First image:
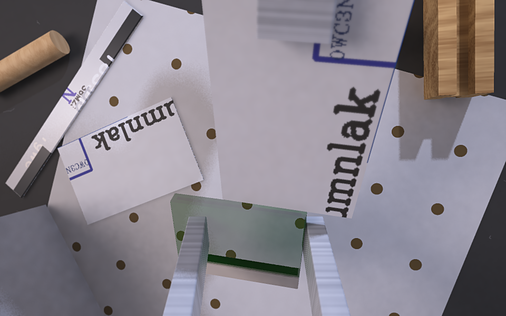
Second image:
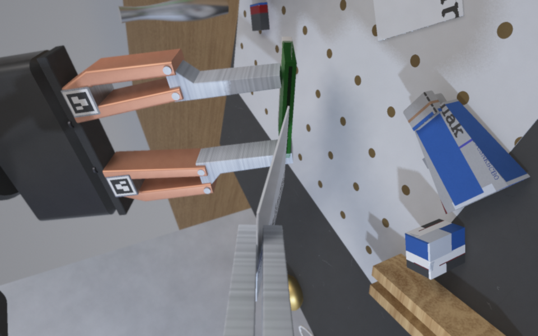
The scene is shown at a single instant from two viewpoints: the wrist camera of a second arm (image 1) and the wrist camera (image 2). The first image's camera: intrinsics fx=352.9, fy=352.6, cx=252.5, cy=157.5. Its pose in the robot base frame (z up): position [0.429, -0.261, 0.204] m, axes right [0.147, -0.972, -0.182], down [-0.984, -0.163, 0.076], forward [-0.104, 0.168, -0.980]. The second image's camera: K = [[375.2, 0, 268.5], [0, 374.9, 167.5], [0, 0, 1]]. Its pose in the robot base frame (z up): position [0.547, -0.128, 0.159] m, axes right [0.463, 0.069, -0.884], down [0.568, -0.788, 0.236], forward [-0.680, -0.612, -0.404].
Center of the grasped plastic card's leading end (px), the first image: (285, 208)
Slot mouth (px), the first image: (237, 206)
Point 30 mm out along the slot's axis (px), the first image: (236, 146)
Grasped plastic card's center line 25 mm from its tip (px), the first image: (288, 165)
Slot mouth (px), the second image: (287, 113)
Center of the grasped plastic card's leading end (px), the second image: (285, 147)
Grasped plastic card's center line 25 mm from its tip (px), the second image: (279, 172)
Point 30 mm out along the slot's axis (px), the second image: (290, 142)
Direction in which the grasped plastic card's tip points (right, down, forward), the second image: [0.17, -0.58, 0.80]
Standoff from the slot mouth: 2.5 mm
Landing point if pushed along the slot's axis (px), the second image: (285, 145)
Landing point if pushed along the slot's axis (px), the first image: (285, 212)
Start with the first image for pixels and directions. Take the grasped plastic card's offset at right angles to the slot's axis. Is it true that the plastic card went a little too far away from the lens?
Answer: No
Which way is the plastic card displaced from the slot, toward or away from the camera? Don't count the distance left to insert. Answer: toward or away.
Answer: toward
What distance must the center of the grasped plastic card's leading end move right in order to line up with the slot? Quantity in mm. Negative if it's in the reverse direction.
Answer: -20.3
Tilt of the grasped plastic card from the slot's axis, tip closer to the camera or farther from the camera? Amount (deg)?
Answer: 10° farther
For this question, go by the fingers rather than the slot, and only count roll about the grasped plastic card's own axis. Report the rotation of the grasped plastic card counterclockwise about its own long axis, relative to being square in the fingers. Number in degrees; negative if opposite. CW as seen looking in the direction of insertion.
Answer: 0
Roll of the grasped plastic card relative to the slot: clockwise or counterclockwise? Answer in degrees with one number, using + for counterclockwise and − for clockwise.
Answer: 0
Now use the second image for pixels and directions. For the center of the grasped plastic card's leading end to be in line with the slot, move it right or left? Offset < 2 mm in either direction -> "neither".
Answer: Right
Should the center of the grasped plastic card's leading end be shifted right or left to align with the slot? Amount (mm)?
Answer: 2.9 mm right
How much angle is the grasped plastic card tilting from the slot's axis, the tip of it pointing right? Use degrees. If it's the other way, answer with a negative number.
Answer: 10
